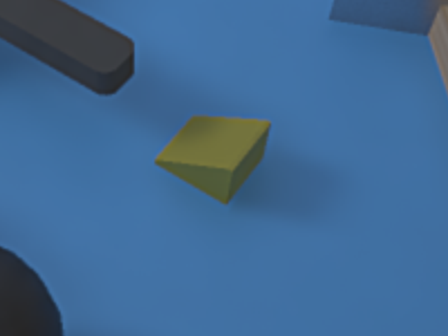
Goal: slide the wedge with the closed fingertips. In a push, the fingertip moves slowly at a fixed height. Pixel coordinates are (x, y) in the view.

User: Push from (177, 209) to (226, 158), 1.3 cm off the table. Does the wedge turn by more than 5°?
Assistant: Yes
